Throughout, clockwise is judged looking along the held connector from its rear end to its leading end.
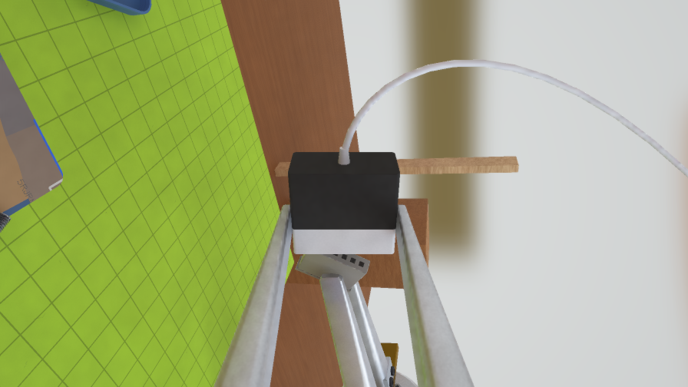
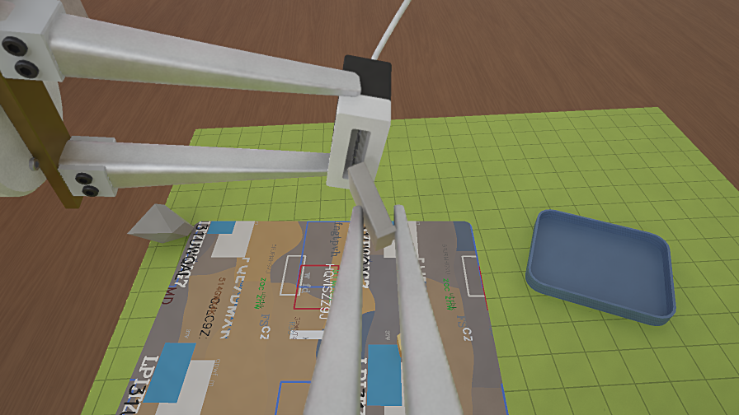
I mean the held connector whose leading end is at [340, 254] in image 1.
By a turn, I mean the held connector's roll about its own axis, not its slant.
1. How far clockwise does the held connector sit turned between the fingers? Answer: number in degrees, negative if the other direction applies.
3
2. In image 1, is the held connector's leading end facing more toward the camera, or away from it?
Toward
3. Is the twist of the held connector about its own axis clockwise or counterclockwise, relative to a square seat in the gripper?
Clockwise
